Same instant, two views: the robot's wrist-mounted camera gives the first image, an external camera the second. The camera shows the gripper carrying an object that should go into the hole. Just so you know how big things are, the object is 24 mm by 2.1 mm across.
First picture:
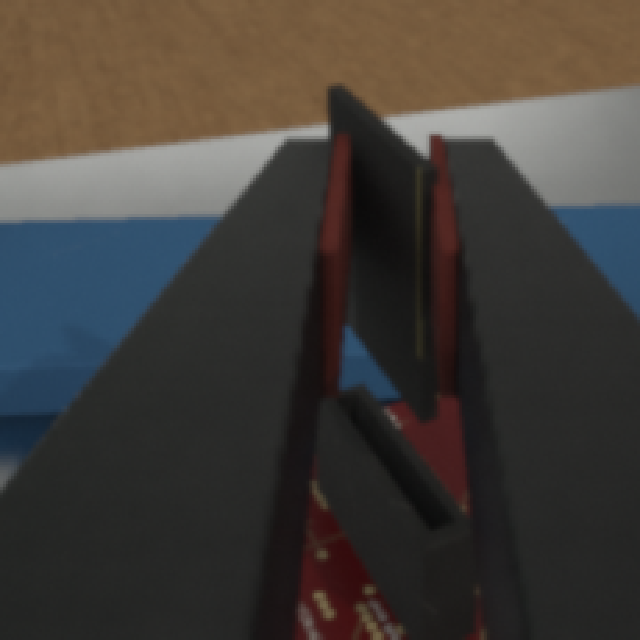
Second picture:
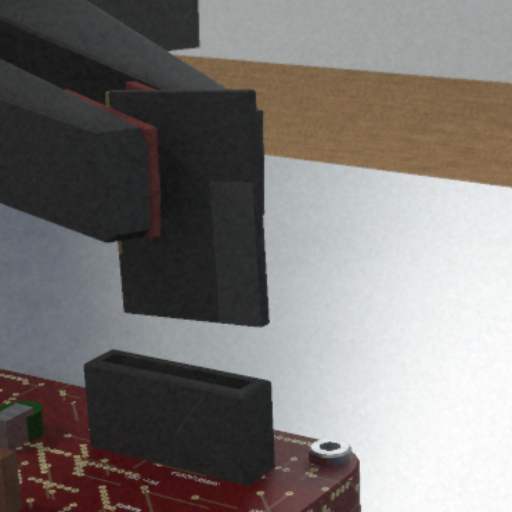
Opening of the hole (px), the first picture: [390, 455]
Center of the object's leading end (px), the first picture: [381, 360]
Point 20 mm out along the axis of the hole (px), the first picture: [393, 303]
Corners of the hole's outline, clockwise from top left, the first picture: [334, 399], [357, 392], [456, 521], [430, 532]
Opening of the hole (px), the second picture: [174, 370]
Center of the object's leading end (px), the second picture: [194, 318]
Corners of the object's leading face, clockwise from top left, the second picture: [124, 313], [132, 310], [269, 324], [261, 328]
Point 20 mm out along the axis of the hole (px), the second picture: [166, 239]
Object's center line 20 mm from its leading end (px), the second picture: [184, 178]
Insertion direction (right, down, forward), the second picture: [0.05, 0.94, 0.34]
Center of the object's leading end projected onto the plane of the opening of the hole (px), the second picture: [198, 379]
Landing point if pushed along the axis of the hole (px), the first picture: [380, 426]

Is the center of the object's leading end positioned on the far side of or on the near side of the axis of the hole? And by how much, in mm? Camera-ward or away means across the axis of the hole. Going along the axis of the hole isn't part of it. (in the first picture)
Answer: 5.2 mm to the far side

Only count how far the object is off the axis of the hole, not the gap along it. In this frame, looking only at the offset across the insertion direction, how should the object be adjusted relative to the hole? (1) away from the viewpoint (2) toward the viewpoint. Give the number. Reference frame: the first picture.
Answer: 2

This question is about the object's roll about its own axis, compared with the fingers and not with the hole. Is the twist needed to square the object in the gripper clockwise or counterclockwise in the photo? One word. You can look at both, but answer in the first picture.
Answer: clockwise

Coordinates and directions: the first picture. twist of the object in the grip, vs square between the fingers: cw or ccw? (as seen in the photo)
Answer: ccw

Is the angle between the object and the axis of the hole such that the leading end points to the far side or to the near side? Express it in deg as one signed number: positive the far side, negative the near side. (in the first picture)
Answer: +5

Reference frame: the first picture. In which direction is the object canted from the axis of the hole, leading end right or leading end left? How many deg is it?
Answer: 2° right

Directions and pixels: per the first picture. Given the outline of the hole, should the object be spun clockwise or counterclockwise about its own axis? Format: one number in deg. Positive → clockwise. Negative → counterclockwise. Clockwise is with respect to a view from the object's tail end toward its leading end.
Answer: 0

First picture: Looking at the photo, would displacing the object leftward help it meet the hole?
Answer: No

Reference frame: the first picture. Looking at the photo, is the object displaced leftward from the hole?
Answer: Yes
